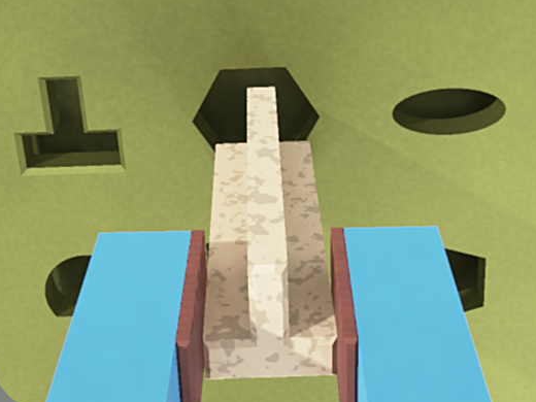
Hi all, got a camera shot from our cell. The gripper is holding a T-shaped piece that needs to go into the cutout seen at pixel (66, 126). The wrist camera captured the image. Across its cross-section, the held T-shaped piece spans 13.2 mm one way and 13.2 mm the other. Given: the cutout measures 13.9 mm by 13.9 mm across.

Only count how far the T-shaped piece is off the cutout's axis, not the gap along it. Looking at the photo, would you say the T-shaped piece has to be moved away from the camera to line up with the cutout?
Yes
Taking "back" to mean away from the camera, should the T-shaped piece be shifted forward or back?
back
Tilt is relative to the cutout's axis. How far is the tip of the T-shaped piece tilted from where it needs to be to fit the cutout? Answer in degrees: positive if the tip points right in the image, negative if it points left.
-2°
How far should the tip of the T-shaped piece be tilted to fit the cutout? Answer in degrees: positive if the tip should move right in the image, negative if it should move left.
+2°
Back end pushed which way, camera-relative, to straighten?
Away from the camera.
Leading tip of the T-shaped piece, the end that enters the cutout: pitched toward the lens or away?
Away
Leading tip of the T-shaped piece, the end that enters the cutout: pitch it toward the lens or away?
Toward the lens
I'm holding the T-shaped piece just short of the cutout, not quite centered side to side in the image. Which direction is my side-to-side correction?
Leftward.
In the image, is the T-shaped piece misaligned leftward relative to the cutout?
No
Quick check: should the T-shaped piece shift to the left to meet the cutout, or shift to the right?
It should shift to the left.
